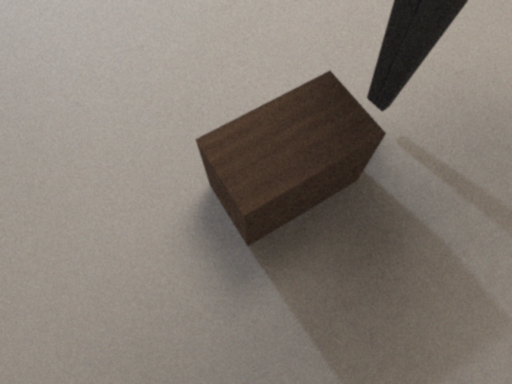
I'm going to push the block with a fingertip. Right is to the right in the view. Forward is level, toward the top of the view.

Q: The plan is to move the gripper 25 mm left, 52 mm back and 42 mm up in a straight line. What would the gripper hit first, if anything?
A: The block
